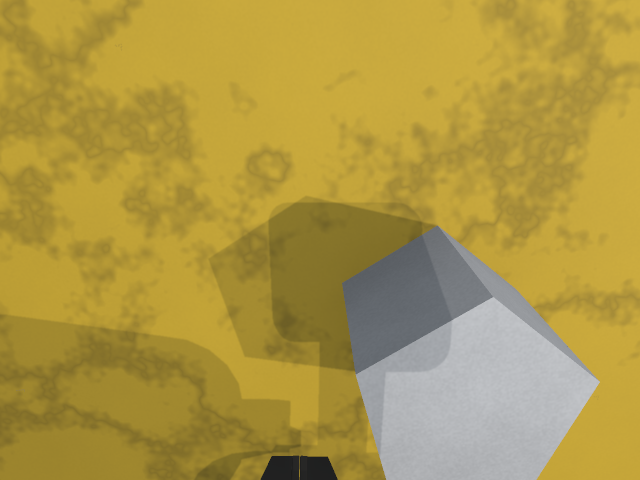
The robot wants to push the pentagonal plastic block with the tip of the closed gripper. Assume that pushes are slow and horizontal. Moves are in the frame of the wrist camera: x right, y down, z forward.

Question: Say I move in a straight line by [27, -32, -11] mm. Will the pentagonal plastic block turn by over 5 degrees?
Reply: No.

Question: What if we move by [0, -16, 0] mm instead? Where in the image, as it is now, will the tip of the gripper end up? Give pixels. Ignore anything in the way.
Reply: [299, 407]
